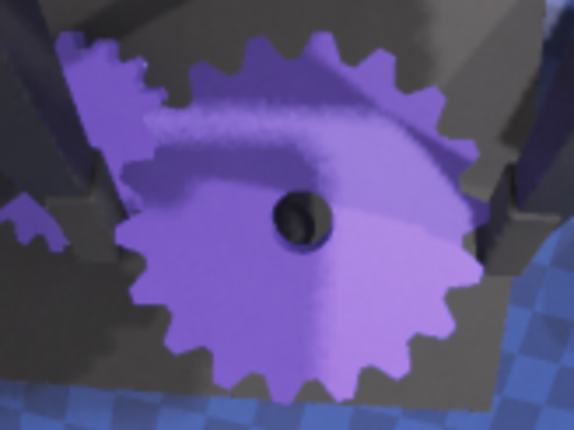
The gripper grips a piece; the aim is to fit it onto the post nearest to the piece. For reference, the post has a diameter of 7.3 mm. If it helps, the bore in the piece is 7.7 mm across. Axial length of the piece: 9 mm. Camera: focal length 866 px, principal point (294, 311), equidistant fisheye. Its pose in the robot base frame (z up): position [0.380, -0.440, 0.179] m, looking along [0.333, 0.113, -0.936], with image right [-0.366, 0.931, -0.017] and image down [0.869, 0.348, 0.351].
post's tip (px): (288, 228)
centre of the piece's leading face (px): (302, 215)
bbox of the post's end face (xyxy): [260, 201, 315, 254]
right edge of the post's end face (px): (315, 228)
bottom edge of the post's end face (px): (288, 254)
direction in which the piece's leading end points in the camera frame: [0.01, -0.21, 0.98]
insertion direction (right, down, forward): [0.02, -0.35, 0.94]
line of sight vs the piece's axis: 6°
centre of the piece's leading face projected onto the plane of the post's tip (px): (302, 206)
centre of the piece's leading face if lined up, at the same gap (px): (287, 237)
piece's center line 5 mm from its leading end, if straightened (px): (302, 225)
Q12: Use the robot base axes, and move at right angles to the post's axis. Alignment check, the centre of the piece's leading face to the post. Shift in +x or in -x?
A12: +x
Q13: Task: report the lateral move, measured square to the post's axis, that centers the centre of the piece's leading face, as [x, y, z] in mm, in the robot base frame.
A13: [3.5, -0.7, 0.0]
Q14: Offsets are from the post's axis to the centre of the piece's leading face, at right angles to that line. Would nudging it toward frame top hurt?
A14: Yes
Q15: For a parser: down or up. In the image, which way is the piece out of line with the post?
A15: up
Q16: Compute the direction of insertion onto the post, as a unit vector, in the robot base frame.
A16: [0.00, 0.00, -1.00]
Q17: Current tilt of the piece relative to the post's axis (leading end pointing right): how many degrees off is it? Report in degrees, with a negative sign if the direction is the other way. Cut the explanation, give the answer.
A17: 0
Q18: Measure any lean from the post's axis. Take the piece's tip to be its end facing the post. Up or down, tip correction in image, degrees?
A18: Up 9°
